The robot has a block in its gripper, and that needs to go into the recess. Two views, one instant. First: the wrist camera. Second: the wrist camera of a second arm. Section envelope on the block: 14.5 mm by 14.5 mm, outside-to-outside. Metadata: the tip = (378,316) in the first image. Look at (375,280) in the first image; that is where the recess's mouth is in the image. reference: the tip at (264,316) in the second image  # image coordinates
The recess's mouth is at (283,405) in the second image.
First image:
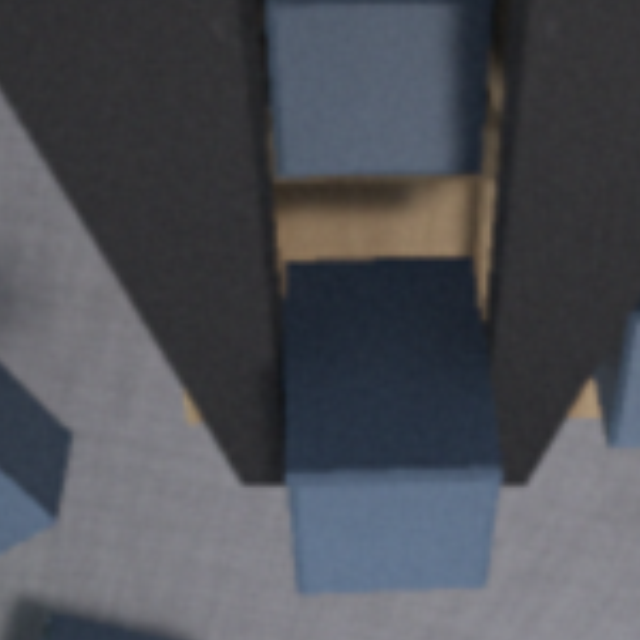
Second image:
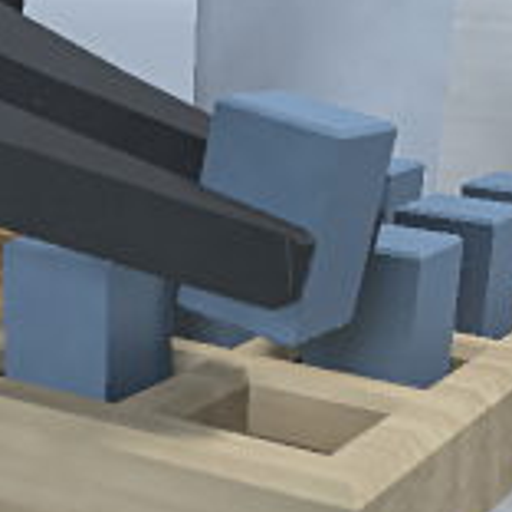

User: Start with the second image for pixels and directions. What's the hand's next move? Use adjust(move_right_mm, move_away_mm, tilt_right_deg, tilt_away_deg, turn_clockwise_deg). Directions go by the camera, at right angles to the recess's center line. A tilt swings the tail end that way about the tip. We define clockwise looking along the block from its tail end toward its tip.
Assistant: adjust(2.7, -1.4, -9, 3, 0)
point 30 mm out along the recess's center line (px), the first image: (384,513)
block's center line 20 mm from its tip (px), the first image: (391,508)
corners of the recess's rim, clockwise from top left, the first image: (261,194), (489,191), (478,363), (273,365)
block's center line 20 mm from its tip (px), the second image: (304,136)
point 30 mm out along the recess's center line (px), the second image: (301,131)
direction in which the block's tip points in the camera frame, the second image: [-0.20, 0.89, 0.42]
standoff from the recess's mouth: 9.7 mm
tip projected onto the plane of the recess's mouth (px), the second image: (259,400)
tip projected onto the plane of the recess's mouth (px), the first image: (375,252)
